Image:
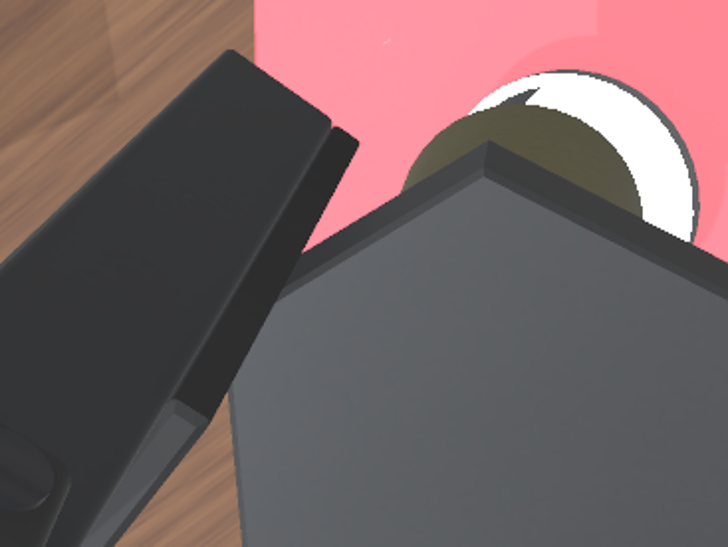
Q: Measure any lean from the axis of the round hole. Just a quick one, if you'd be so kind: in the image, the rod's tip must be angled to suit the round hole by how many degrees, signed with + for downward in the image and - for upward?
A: +3.7°
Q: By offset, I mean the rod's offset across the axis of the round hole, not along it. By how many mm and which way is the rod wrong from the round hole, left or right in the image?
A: 1.2 mm left
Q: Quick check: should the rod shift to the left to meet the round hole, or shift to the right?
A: It should shift to the right.
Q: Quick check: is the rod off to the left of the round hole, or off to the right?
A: It's off to the left.
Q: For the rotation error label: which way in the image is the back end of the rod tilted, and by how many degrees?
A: Right, 16.0°
